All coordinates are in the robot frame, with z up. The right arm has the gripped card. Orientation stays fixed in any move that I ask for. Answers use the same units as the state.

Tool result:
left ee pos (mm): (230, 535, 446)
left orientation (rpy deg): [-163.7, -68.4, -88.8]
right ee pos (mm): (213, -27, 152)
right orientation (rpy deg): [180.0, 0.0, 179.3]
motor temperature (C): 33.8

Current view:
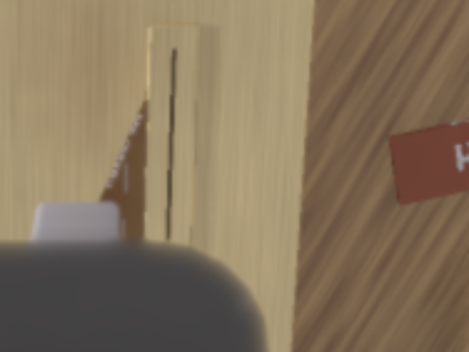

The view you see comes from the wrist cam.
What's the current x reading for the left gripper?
230
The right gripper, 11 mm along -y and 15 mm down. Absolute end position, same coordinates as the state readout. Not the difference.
(213, -38, 137)
